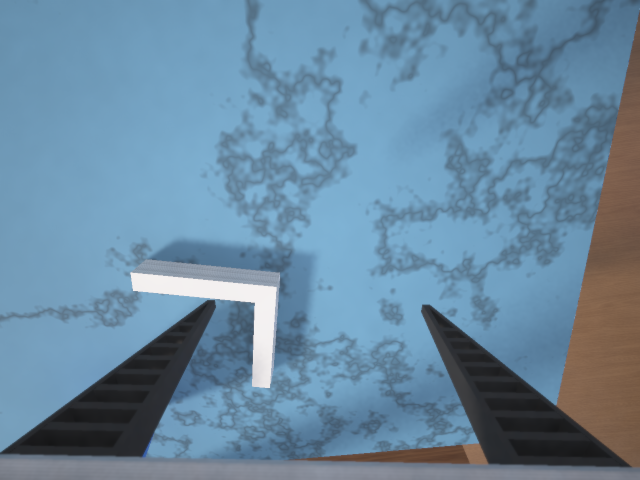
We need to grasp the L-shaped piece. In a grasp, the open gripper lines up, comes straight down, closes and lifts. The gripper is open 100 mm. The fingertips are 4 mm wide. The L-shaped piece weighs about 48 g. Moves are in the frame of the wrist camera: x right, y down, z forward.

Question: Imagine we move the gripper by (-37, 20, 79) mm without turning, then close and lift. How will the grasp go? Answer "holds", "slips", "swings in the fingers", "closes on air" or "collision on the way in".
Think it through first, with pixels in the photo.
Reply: Open fingertips: (202, 308) and (337, 311)
Their height above the table: 14 mm
Way in: clear.
The fingers overlap it by 7 mm from their tips.
Width at the pads: 14 mm
Once gripped, the pads press on it about 5° from head-on.
Weight: about 48 g
Center of mass: (235, 308), 23 mm horizontally from the middle of where it's gripped
The pads can hold that.
Answer: holds

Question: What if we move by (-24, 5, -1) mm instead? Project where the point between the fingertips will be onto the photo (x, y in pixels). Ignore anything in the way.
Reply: (268, 315)

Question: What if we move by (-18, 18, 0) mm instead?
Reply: (282, 343)
